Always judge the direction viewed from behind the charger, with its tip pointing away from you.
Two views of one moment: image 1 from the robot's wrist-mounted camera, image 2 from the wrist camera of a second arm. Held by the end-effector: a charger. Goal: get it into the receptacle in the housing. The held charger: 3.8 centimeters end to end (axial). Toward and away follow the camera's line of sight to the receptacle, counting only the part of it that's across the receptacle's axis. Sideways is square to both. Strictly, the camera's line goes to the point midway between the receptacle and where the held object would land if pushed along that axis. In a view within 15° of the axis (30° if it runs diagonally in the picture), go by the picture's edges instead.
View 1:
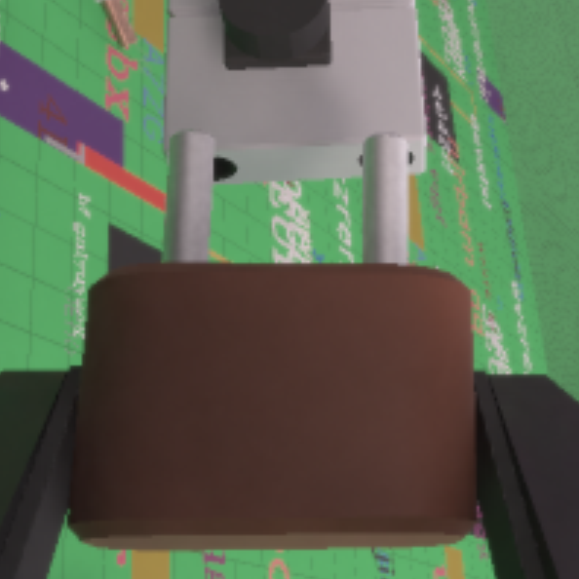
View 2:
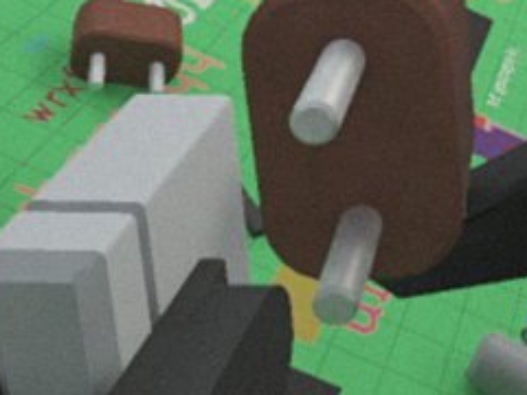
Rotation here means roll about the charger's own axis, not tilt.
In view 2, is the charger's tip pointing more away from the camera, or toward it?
toward

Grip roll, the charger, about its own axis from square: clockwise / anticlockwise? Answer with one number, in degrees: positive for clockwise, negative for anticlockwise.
-3

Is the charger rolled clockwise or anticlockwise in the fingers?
anticlockwise
